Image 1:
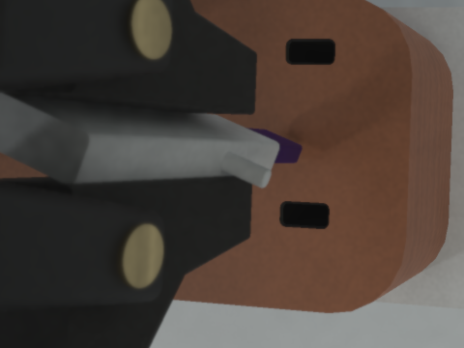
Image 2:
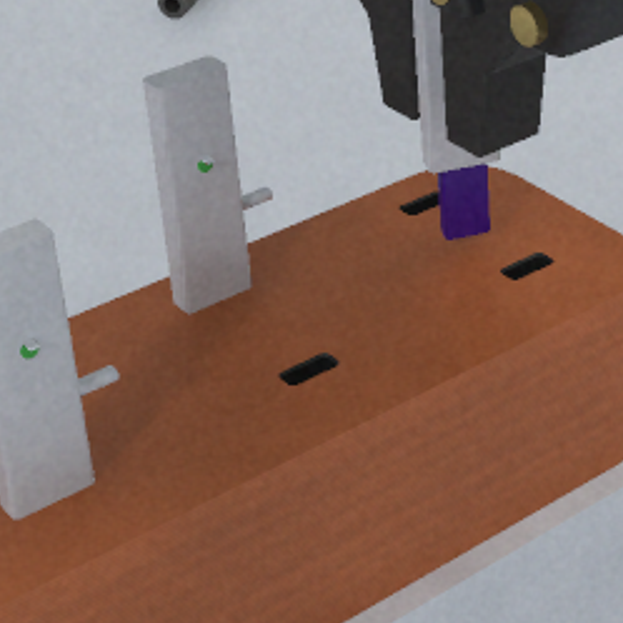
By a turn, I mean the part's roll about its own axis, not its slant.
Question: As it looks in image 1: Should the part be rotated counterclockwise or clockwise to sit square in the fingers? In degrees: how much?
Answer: counterclockwise, 20°

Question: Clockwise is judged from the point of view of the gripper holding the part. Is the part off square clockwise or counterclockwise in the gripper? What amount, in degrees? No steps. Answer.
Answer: clockwise, 20°
